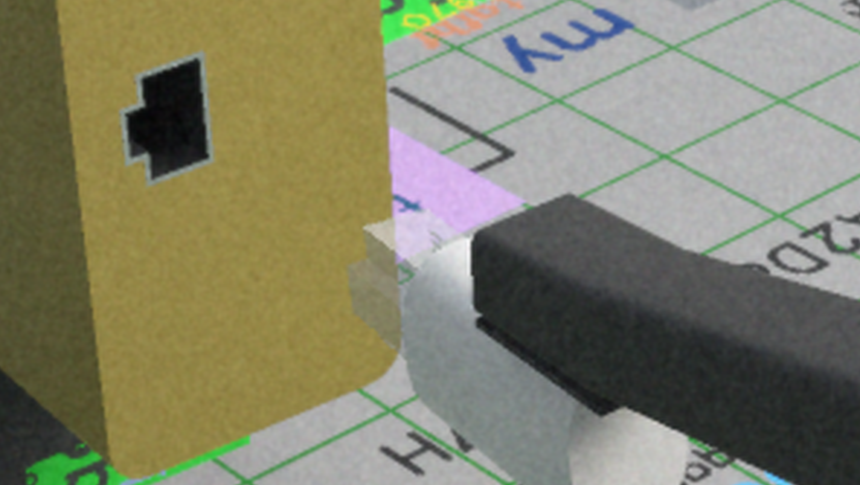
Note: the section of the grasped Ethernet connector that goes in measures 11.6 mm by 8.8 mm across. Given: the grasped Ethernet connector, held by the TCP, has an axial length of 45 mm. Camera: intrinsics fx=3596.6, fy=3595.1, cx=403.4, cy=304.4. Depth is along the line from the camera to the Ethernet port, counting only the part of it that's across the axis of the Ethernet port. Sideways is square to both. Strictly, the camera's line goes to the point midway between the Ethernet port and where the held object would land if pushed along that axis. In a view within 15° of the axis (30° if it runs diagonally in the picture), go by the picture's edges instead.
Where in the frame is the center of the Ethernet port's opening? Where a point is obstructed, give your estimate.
x=175, y=118

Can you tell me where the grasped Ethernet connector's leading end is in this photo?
x=400, y=272

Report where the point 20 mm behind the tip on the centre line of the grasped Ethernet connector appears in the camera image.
x=494, y=344

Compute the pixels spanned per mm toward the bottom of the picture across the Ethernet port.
9.7

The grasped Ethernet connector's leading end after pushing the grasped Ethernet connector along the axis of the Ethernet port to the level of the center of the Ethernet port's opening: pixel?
x=184, y=115

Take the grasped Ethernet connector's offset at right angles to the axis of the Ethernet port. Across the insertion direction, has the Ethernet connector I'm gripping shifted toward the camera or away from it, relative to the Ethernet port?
It has shifted away from the camera.

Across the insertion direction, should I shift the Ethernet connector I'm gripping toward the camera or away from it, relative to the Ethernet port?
I should shift it toward the camera.

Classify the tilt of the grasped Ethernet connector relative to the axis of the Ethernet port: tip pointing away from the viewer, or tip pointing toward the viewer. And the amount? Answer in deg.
12° away

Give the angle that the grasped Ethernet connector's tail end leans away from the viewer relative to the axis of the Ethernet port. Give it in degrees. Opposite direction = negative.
-12

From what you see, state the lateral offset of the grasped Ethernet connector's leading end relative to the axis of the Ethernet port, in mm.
1.1
